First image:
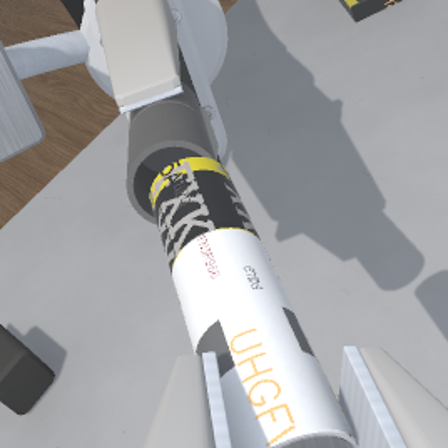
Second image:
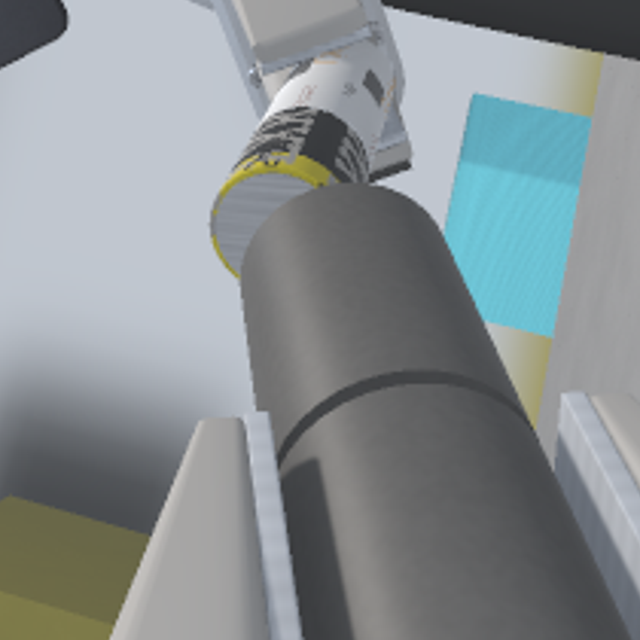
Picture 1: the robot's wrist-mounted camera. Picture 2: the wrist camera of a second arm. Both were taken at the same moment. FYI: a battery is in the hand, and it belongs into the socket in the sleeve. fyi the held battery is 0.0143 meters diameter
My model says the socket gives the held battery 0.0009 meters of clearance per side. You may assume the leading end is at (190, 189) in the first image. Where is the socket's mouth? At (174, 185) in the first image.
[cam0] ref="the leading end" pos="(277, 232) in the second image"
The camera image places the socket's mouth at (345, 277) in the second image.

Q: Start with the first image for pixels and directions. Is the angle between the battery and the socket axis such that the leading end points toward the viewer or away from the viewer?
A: Toward

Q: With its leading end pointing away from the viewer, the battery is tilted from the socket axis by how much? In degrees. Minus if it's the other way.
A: -16

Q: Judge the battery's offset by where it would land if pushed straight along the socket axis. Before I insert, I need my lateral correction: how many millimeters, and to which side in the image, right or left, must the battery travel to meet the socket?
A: 2.8 mm, left

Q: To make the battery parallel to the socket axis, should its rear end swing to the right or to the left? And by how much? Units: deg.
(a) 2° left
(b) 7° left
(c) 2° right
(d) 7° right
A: b

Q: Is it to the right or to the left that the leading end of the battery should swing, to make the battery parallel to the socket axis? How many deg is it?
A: 7° right

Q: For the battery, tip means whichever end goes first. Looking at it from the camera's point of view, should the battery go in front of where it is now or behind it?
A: behind

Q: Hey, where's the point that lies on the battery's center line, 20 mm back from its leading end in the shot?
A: (222, 273)

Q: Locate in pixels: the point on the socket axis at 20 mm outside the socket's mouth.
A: (180, 233)

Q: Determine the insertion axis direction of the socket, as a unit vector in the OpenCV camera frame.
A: [-0.06, -0.33, 0.94]

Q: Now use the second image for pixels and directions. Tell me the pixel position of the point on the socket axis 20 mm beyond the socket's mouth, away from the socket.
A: (315, 174)

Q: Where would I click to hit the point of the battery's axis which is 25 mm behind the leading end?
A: (316, 144)

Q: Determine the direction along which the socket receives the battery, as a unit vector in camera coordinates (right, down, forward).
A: [0.07, 0.34, -0.94]

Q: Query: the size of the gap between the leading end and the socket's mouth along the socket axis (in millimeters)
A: 14.9

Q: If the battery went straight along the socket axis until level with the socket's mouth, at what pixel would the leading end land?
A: (294, 317)

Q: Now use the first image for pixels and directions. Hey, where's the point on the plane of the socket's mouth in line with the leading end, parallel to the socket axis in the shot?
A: (184, 158)

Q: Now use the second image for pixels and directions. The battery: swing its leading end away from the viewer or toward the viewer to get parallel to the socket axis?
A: Away

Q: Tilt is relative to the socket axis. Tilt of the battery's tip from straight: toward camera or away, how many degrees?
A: Toward, 8°
